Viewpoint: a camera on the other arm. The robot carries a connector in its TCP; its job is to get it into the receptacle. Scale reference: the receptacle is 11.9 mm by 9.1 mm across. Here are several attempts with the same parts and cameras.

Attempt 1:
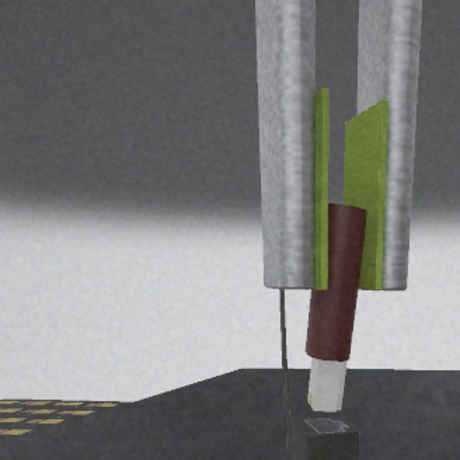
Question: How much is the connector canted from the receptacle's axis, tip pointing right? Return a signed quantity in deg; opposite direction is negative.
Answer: -5.2

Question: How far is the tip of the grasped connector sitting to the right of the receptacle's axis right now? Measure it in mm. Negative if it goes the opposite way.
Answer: -1

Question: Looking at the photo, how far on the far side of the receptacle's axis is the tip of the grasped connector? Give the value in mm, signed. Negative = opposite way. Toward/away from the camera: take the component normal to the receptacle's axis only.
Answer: 2

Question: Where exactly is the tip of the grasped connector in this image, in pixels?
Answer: (321, 407)

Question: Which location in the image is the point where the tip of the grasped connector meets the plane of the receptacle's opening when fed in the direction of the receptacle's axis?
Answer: (320, 423)

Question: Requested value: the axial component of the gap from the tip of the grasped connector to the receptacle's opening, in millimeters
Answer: 5 mm

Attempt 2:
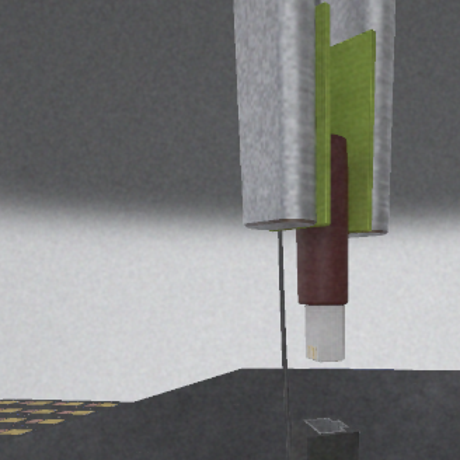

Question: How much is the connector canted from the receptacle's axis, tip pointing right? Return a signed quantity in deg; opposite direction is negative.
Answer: 1.8

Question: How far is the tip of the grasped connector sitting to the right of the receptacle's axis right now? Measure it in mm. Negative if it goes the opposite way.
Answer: -1

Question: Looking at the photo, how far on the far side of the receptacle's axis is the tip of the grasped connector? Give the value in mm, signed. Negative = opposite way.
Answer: -1

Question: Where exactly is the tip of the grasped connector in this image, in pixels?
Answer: (323, 359)

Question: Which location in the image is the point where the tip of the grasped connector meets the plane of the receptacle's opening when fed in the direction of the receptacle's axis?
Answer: (322, 427)

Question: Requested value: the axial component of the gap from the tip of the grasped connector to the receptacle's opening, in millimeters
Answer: 20 mm

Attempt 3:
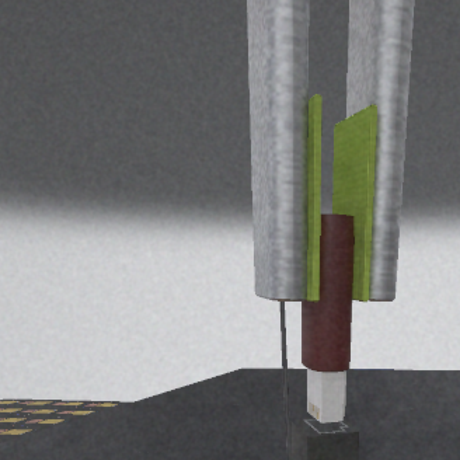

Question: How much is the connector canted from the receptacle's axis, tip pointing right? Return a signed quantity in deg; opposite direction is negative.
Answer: 0.0

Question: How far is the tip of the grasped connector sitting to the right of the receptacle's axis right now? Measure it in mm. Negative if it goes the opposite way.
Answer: 0

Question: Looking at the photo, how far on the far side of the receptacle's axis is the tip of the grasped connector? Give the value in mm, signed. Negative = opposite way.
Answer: 0

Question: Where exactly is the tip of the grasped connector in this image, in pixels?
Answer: (324, 416)

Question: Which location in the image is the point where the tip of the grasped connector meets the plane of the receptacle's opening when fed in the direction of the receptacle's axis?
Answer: (324, 425)

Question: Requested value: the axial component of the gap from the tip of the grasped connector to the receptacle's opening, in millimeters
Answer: 3 mm

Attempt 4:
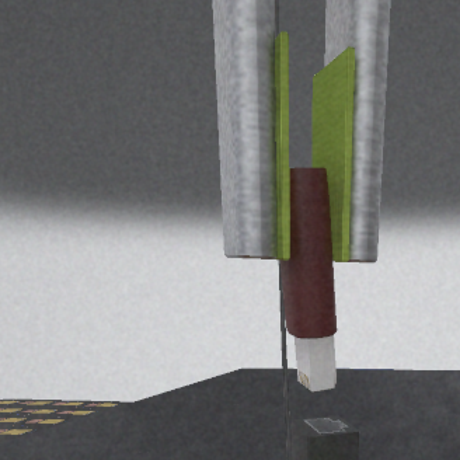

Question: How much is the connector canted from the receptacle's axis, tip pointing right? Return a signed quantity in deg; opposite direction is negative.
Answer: 4.9

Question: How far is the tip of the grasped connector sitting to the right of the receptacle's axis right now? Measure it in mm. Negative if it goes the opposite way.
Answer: -3

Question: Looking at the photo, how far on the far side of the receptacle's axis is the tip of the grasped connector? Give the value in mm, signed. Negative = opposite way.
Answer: -1

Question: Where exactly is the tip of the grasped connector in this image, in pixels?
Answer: (315, 385)

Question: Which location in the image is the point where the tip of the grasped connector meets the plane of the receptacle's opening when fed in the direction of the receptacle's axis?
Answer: (315, 426)

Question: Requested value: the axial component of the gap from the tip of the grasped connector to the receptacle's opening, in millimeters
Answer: 13 mm

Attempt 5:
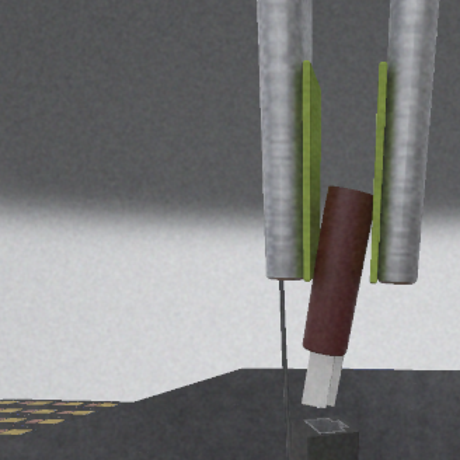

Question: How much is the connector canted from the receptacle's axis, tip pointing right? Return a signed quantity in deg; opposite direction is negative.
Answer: -8.8

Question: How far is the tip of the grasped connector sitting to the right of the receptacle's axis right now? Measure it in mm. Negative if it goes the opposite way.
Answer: -3

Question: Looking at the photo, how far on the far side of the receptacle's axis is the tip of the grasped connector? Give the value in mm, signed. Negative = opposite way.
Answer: -3

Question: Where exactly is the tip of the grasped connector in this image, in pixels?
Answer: (315, 400)

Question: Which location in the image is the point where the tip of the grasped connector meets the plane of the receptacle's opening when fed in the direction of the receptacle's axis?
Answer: (315, 429)

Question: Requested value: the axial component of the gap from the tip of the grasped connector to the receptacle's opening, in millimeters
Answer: 9 mm

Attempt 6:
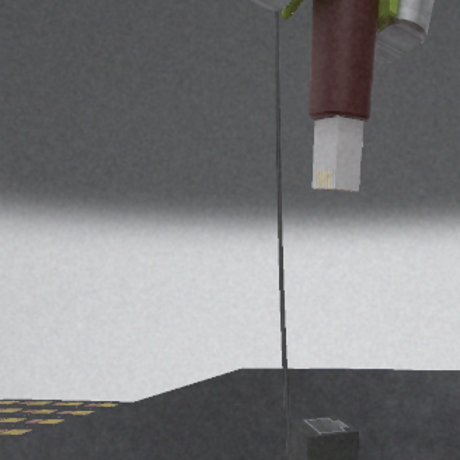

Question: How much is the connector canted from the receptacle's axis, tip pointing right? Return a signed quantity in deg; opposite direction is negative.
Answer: -2.1

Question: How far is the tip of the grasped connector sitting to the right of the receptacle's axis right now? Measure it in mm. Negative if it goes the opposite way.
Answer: 2

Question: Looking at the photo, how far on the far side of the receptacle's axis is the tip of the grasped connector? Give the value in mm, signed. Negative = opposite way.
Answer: -3

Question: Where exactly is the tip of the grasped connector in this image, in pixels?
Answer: (334, 190)

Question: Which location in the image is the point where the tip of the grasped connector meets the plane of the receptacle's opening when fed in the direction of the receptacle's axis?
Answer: (329, 429)

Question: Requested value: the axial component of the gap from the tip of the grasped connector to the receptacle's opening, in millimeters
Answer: 63 mm

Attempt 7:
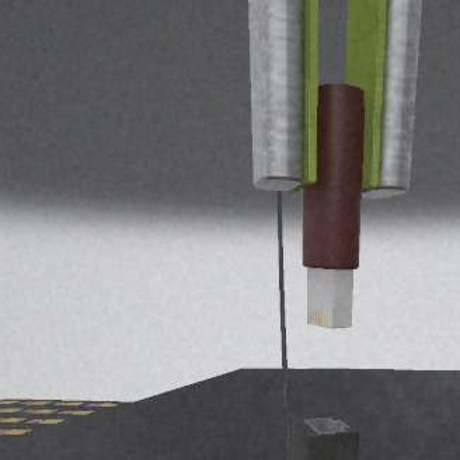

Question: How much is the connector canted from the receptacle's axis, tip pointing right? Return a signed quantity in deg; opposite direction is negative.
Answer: 0.0

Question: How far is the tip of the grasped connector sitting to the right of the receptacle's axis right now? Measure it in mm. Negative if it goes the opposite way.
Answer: 1

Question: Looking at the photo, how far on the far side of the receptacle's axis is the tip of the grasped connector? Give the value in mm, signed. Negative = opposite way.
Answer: -1

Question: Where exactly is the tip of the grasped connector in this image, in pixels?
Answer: (328, 325)

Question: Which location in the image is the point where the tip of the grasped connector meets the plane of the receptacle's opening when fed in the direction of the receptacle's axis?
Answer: (326, 427)

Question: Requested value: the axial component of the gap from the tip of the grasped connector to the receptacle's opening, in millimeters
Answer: 29 mm

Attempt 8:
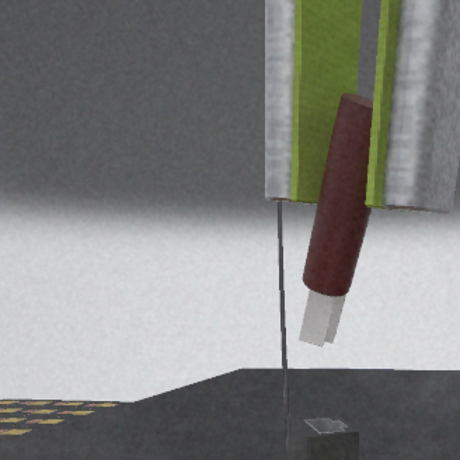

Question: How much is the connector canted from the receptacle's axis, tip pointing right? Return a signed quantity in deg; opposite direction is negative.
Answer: -11.6

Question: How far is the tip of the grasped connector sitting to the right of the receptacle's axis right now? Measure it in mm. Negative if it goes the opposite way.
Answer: -3

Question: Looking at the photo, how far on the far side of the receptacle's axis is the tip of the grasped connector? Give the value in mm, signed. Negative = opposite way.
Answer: -3

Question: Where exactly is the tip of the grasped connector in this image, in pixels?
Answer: (314, 334)

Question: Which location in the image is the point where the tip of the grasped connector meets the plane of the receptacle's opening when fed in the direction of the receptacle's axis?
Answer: (313, 428)

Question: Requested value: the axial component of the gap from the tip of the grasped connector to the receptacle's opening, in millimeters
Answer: 27 mm
